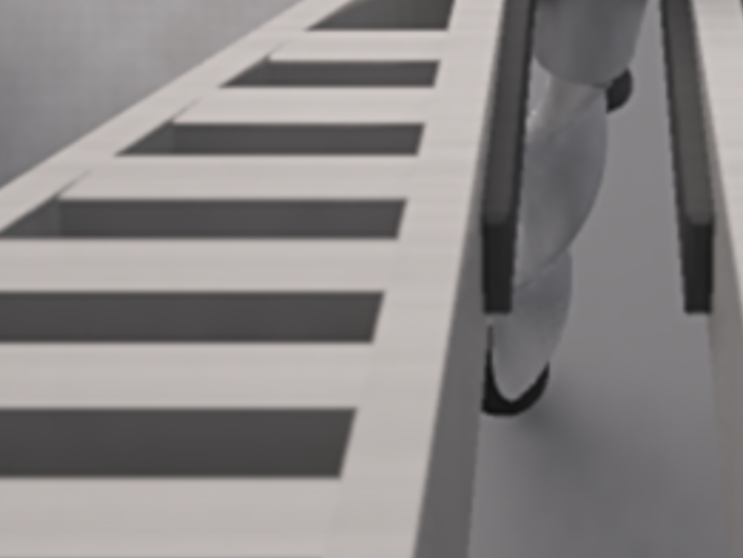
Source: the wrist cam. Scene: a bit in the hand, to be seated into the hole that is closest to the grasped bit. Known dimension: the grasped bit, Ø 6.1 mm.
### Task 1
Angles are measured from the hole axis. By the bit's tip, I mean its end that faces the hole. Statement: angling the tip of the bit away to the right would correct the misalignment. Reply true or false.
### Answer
true
